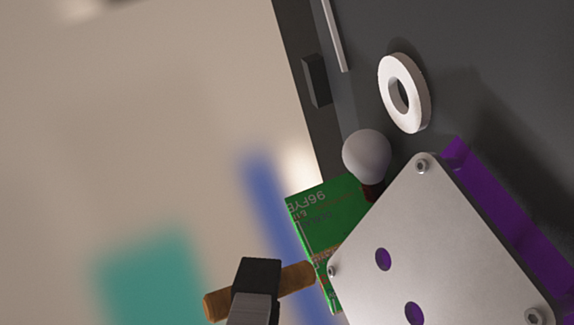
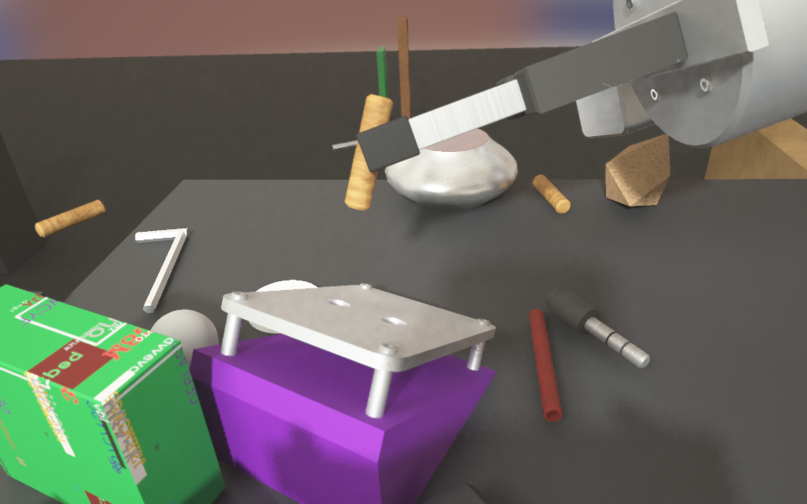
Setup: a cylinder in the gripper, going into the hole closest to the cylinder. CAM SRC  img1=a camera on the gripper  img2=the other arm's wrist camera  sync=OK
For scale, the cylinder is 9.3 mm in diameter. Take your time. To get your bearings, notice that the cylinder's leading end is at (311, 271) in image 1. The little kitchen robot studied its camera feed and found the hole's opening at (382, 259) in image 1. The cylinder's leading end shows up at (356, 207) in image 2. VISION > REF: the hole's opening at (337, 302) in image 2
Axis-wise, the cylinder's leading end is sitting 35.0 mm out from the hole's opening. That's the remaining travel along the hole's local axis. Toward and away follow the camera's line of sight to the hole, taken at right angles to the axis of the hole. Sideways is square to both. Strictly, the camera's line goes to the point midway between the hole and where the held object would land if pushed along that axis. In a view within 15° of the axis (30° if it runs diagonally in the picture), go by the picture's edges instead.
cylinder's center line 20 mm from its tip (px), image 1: (261, 289)
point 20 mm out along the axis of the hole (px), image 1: (343, 268)
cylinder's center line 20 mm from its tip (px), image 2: (368, 152)
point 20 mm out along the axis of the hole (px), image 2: (348, 248)
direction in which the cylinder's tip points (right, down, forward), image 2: [-0.23, 0.95, 0.23]
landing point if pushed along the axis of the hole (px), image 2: (337, 301)
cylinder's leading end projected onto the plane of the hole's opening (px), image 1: (383, 255)

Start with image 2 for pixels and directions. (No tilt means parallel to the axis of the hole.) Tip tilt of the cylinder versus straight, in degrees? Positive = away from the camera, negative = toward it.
+8°

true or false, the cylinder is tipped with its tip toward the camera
false

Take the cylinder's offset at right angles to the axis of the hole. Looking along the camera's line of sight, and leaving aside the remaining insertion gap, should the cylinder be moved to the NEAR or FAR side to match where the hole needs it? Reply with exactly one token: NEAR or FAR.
NEAR

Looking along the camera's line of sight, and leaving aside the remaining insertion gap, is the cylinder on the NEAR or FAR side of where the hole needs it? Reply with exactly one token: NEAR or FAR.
FAR
